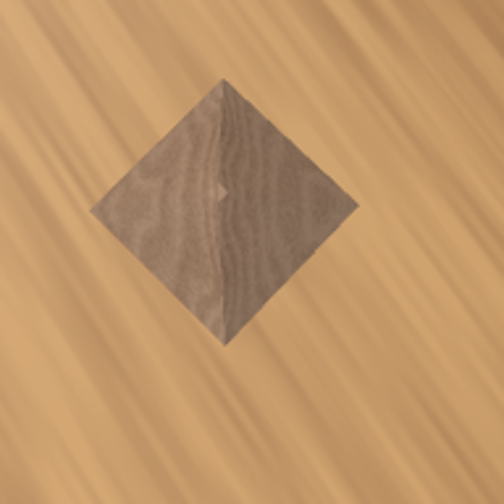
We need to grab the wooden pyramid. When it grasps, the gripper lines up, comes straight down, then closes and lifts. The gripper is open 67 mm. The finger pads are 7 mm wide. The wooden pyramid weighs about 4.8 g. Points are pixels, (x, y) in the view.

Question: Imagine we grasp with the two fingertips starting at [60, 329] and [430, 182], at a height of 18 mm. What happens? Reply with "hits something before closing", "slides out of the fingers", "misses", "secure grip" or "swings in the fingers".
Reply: misses
